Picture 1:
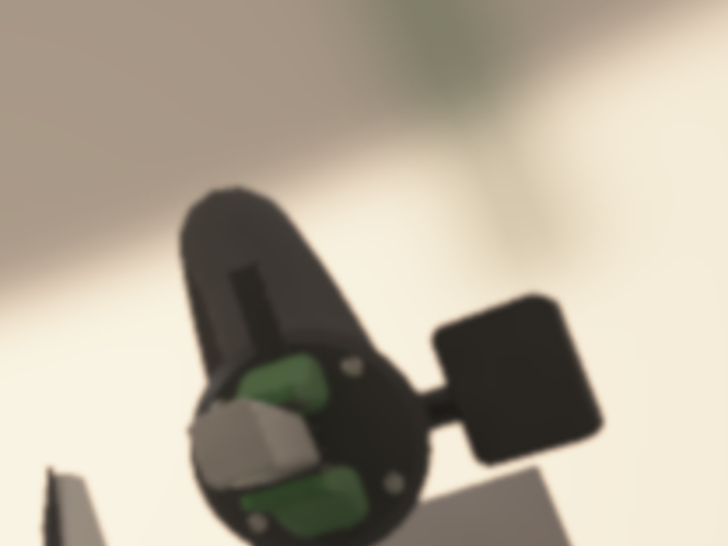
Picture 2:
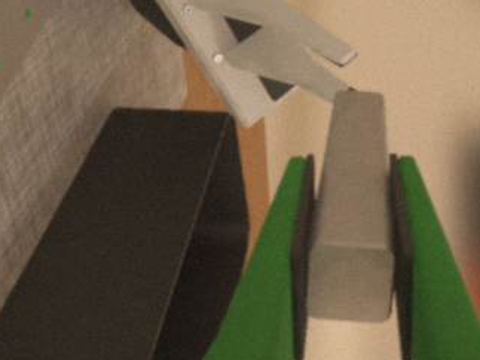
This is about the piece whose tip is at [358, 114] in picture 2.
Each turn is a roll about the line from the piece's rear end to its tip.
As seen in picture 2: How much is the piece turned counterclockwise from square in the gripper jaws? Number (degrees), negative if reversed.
-4
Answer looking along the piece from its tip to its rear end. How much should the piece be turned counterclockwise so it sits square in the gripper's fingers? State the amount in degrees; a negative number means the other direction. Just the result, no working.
-4
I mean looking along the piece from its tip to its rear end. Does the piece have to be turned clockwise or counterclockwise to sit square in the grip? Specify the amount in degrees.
Clockwise, 4°
